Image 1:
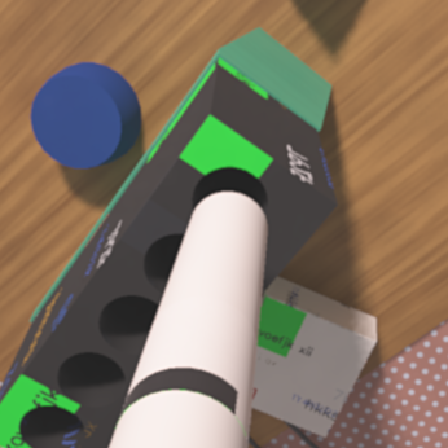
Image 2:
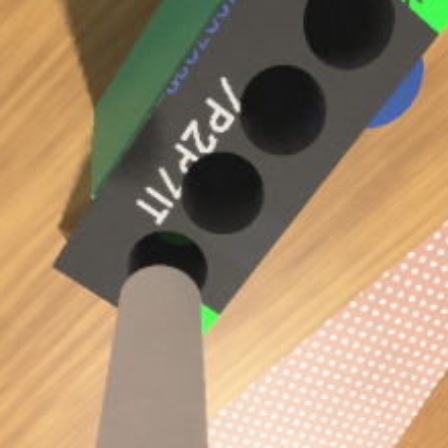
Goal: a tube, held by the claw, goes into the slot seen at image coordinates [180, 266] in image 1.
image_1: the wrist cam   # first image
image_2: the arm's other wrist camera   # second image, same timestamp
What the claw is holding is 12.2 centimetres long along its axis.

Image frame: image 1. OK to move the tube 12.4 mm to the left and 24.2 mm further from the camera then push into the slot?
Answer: Not yet. Swing the tube's back end 4 degrees to the right and 3 degrees further from the camera, pivoting on its tip. Then make that move, and slide it straight in.
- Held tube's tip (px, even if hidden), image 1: (229, 227)
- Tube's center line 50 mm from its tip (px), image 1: (209, 317)
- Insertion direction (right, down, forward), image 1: [-0.04, -0.46, 0.89]
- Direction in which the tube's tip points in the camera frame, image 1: [0.02, -0.41, 0.91]
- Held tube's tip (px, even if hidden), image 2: (160, 301)
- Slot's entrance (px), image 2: (222, 194)
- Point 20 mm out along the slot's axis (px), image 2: (221, 215)
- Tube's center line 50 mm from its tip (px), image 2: (154, 412)
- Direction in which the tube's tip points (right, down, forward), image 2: [-0.09, -0.51, 0.86]
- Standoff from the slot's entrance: 20.0 mm
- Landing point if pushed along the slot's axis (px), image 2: (166, 273)
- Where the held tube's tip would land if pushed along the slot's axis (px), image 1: (230, 198)
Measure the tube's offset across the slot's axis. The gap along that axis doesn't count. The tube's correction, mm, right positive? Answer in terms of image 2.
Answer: 11.5 mm
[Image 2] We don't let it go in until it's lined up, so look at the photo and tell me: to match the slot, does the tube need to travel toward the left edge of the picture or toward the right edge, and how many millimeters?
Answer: Toward the right edge, 11.5 mm
